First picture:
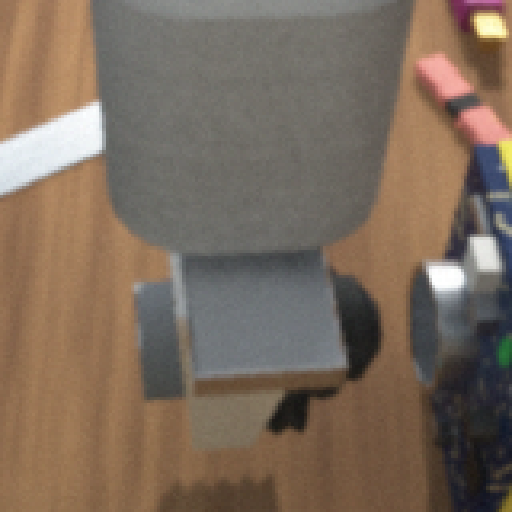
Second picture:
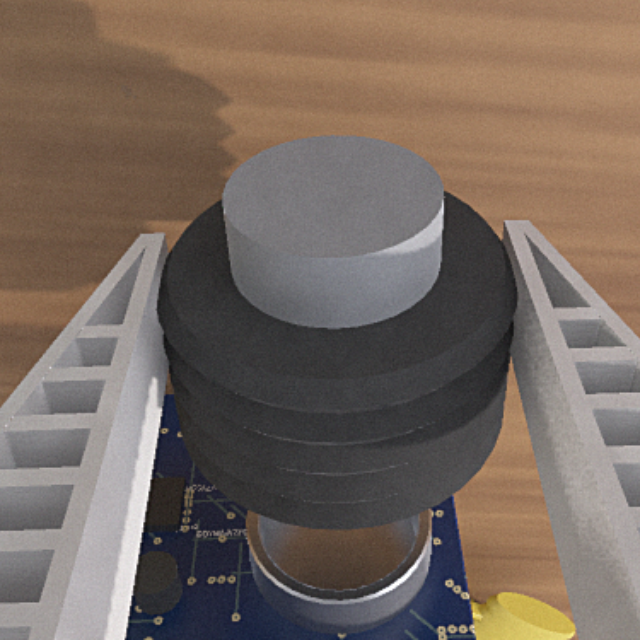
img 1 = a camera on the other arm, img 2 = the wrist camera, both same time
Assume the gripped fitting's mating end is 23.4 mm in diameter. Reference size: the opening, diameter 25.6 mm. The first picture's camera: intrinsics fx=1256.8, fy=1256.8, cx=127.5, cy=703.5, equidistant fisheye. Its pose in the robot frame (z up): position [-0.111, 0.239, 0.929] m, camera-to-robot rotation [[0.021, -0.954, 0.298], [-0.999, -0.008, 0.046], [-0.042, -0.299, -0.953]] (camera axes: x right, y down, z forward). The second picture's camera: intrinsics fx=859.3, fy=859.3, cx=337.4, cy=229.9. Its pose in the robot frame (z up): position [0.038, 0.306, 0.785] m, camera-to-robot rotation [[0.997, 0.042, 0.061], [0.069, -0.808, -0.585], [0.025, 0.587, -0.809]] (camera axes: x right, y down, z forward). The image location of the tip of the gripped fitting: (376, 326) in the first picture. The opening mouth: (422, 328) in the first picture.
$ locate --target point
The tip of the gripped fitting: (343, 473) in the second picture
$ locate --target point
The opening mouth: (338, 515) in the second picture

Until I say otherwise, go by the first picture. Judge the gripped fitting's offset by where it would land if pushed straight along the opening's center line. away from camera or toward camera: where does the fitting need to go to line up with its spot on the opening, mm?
toward camera, 0.6 mm
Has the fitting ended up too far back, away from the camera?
Yes
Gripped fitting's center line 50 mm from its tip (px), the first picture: (150, 341)
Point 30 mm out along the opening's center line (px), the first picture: (289, 335)
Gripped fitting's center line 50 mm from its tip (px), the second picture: (333, 207)
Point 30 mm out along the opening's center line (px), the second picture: (333, 385)
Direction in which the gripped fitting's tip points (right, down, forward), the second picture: [0.03, 0.81, 0.59]
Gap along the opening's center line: 10.5 mm
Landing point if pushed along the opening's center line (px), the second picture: (345, 515)
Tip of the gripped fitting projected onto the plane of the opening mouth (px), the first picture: (421, 324)
